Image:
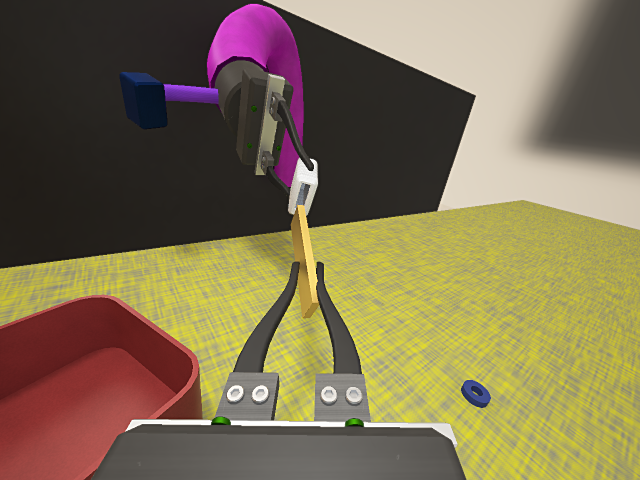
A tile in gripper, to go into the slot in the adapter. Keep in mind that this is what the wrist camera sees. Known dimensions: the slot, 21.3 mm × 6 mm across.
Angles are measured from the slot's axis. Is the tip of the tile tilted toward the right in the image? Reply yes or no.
no
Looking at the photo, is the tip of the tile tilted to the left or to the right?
To the left.
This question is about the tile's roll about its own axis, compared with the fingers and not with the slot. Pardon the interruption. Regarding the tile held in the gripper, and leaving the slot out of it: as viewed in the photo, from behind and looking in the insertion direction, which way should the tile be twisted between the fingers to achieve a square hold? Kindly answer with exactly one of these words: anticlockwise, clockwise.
anticlockwise
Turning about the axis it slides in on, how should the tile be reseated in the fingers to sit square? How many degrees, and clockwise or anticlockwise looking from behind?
18 degrees anticlockwise
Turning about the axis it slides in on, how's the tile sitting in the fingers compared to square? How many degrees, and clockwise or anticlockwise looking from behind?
18 degrees clockwise
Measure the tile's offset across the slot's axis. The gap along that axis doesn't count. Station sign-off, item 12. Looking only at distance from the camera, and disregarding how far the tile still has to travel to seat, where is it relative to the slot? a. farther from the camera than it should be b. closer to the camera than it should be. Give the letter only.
a
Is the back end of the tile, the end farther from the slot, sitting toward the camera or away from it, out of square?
Away from it
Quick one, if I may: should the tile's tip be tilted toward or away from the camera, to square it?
Away
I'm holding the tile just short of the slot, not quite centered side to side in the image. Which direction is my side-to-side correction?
Rightward.
